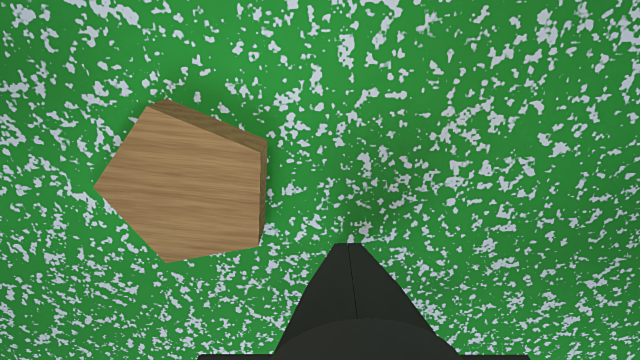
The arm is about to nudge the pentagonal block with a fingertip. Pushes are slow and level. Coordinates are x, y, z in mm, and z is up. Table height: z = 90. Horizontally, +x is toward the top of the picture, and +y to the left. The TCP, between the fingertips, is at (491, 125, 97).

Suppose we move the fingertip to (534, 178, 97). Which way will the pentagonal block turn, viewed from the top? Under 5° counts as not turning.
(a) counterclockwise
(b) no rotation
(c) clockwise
a

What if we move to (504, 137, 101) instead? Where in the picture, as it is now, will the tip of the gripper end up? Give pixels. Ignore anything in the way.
(321, 230)
